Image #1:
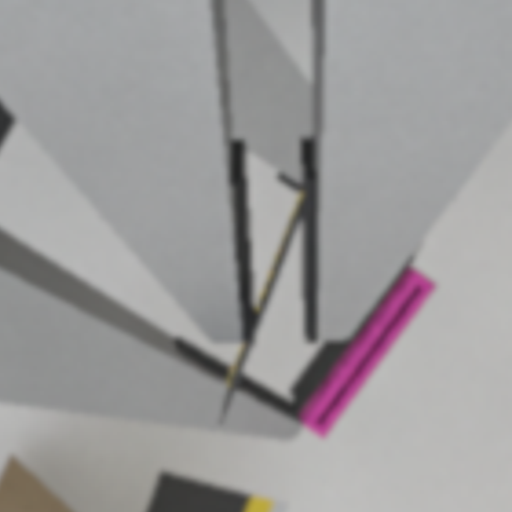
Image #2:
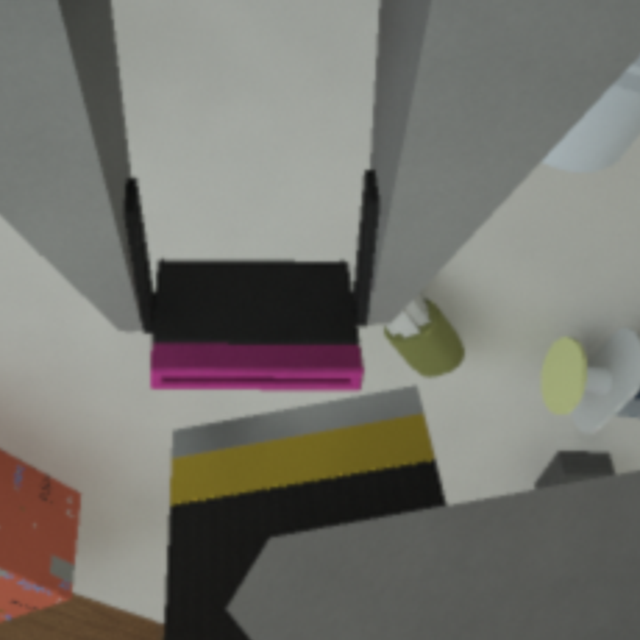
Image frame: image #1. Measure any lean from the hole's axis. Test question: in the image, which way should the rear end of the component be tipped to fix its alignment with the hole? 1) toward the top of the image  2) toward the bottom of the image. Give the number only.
2
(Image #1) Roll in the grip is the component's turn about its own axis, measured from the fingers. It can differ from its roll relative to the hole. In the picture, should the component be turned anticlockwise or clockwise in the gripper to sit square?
anticlockwise
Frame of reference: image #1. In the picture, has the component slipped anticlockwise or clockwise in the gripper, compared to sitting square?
clockwise
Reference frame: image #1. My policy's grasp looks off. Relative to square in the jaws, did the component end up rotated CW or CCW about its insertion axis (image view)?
CW
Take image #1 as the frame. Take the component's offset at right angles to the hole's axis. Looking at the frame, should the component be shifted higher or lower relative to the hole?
Lower
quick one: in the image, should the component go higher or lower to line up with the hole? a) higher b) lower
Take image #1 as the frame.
b
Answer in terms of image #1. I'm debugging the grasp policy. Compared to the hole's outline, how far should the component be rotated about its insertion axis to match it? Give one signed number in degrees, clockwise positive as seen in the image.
15°
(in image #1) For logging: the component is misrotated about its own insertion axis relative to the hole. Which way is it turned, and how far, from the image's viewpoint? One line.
counterclockwise 15 degrees
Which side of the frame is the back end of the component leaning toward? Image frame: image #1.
Left
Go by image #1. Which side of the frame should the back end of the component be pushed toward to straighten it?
Right
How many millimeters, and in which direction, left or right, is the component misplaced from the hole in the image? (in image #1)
17.3 mm, left
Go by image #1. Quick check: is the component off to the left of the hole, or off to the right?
It's off to the left.
